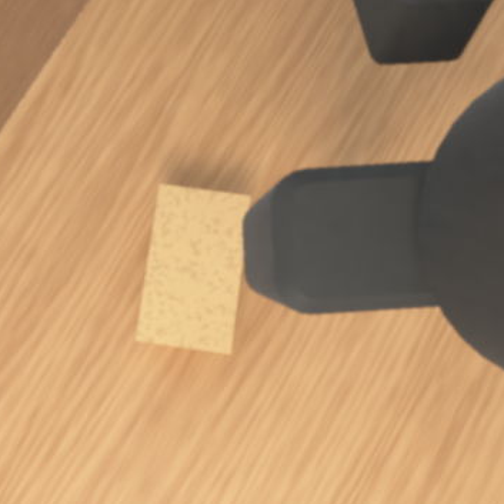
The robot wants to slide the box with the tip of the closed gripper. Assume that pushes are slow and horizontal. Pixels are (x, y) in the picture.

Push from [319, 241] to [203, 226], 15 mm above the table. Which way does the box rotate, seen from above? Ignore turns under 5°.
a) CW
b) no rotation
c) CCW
c
